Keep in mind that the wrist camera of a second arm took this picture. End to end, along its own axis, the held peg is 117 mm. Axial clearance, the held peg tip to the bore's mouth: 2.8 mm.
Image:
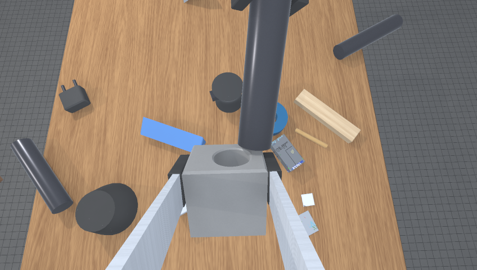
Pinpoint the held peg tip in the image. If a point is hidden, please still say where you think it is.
(254, 144)
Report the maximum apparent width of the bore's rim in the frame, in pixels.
37 px
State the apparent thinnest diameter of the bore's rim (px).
17 px
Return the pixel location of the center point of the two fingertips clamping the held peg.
(269, 6)
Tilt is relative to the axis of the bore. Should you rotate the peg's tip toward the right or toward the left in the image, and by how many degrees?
Toward the right, 6°
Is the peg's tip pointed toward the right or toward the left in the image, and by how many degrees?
Toward the left, 6°
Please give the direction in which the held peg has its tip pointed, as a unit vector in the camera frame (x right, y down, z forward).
[-0.08, 0.95, 0.30]
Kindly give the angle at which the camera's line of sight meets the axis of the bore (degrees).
62°
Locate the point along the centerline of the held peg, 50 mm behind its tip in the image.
(262, 73)
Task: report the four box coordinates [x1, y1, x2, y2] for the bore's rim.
[213, 148, 250, 165]
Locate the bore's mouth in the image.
(231, 156)
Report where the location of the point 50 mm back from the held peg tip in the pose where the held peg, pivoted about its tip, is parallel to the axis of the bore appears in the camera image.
(255, 73)
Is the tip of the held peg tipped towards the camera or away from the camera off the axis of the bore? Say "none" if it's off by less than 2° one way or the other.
towards
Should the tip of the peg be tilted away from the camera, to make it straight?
Yes
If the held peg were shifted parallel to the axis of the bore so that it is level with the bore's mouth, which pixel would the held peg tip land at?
(254, 147)
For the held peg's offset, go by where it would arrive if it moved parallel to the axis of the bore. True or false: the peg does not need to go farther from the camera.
True
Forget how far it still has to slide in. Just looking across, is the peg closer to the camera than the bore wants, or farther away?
farther away
